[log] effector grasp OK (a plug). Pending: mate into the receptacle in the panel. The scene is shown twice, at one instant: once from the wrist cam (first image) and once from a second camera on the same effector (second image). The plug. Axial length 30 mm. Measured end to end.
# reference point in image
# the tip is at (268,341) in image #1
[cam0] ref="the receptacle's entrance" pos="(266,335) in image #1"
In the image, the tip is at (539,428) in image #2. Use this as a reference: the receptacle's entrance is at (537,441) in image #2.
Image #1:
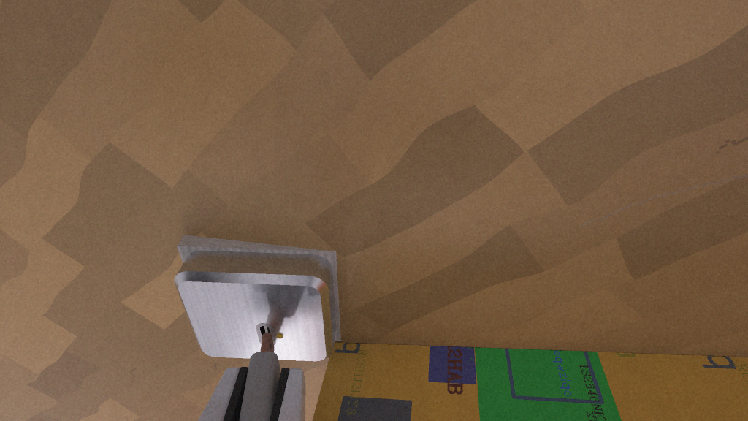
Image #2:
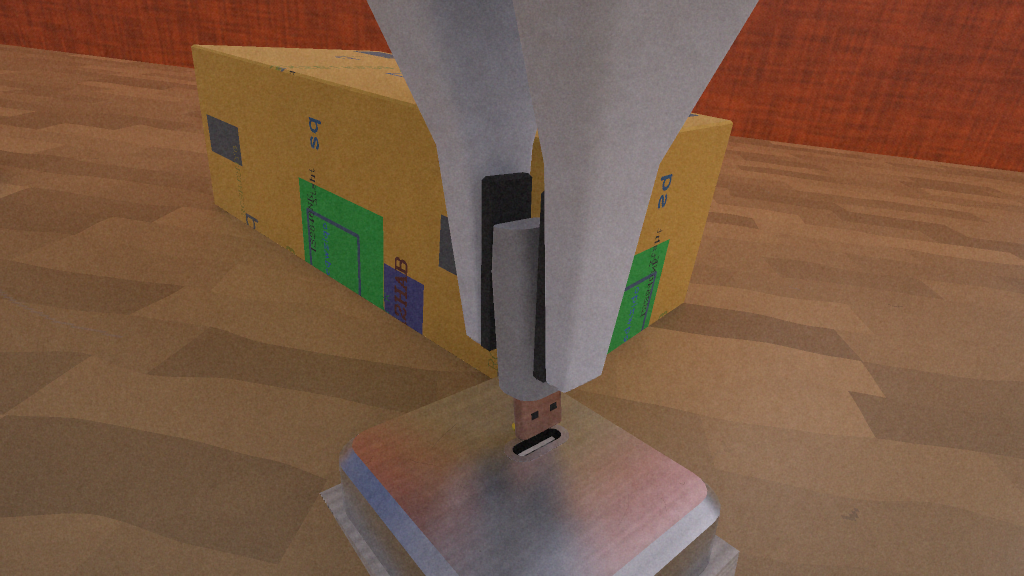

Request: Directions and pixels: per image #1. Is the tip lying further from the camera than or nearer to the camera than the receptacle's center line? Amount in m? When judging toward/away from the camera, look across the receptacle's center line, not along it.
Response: 0.0008 m further
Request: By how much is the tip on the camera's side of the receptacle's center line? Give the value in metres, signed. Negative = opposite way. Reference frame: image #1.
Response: -0.0008
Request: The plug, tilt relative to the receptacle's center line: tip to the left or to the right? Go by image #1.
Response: left
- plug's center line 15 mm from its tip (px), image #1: (262,388)
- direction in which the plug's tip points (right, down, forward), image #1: [-0.10, -0.58, 0.81]
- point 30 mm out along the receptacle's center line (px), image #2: (548,241)
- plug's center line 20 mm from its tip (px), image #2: (533,297)
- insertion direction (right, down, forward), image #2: [-0.03, 0.93, 0.37]
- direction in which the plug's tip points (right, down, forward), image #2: [0.05, 0.96, 0.27]
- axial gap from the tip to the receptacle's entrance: 0.0012 m
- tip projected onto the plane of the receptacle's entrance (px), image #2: (538,435)
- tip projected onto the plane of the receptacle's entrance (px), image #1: (269,337)
